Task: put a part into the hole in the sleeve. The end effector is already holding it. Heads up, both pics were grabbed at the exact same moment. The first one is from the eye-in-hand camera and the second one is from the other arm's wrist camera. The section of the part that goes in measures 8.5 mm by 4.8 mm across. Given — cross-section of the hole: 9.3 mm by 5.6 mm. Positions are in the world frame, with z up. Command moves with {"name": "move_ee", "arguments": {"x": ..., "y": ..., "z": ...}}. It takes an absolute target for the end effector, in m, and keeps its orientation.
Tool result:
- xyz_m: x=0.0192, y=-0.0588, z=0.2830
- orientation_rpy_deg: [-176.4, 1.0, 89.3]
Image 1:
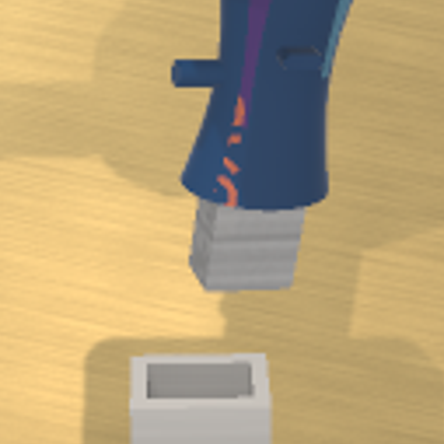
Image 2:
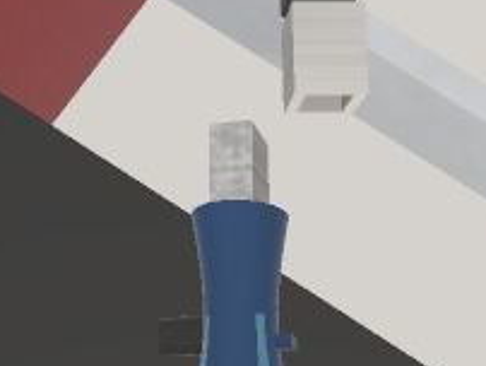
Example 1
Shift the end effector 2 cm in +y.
{"name": "move_ee", "arguments": {"x": 0.0192, "y": -0.0388, "z": 0.2830}}
